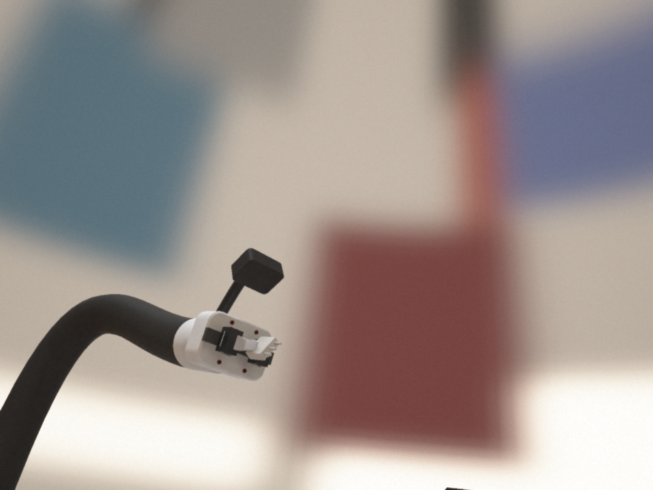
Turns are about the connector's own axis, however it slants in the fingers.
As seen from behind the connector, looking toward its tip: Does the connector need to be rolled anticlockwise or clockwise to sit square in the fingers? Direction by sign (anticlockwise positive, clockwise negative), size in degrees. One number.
-31

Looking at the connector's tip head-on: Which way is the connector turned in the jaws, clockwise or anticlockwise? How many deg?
clockwise, 31°

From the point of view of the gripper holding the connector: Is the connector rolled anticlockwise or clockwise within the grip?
anticlockwise
